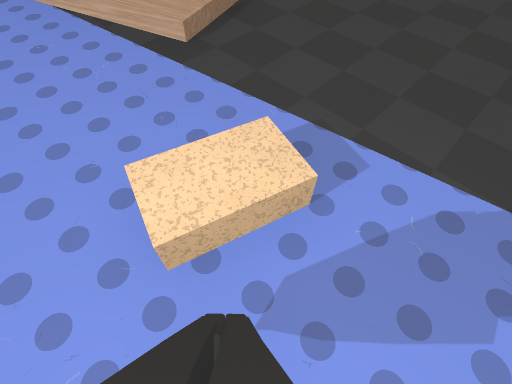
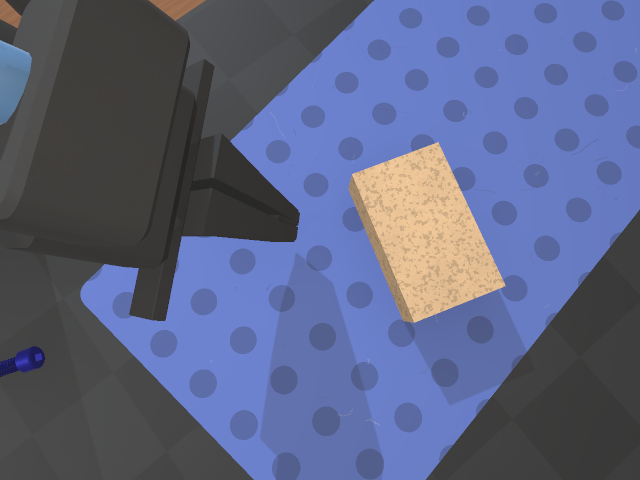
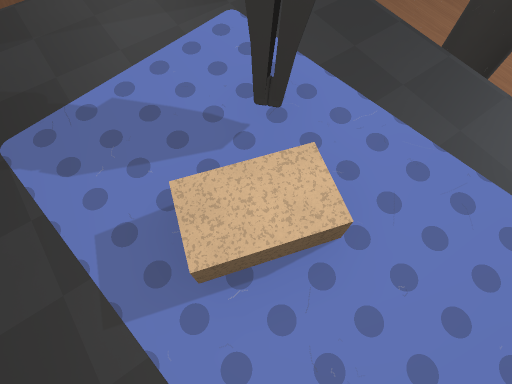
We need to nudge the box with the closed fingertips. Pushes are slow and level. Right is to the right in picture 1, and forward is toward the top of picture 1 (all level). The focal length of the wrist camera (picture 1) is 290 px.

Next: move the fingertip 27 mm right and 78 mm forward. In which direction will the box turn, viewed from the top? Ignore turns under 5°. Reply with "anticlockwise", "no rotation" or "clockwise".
anticlockwise
